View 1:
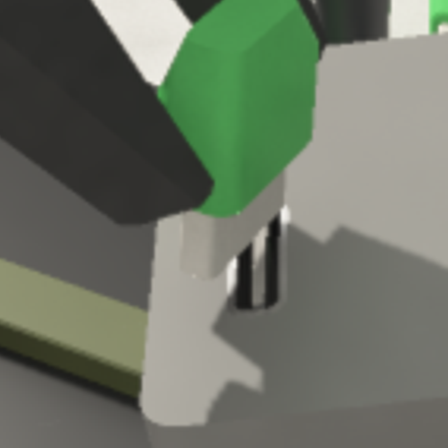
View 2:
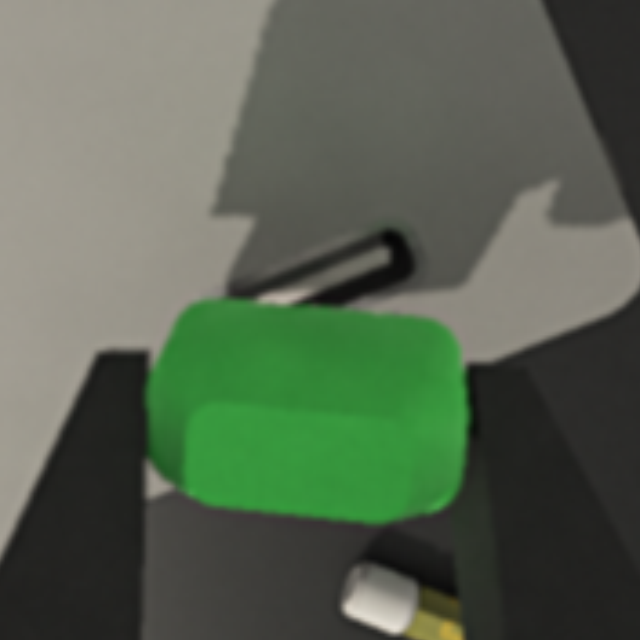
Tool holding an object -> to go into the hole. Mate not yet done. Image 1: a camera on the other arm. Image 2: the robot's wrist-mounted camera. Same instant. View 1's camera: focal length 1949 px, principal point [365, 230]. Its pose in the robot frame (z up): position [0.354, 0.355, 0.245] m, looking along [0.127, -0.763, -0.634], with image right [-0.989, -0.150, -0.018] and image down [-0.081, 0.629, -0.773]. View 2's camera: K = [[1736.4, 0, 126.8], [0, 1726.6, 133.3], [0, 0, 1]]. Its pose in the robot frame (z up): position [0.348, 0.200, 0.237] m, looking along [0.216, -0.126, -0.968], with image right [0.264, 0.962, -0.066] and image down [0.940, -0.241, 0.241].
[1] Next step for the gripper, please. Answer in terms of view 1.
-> Tilt the object's back end 12° to the left, pivoting on its tip. Roll it 27° anticlockwise, as seen from its back end. Shift the object 2.2 mm to the right. Then slide it straight in.
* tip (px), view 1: [232, 237]
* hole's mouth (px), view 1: [257, 257]
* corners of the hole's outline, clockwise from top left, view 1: [238, 209], [280, 204], [278, 307], [233, 313]
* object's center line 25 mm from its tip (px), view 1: [241, 41]
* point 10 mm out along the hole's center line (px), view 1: [242, 187]
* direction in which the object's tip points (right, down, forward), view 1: [-0.08, 0.81, 0.58]
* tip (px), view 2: [320, 333]
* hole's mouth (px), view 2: [306, 291]
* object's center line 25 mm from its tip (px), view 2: [300, 446]
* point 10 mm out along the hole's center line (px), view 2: [317, 349]
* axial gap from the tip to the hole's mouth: 3.2 mm
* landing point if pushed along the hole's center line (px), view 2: [317, 315]
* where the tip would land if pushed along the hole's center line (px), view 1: [237, 259]
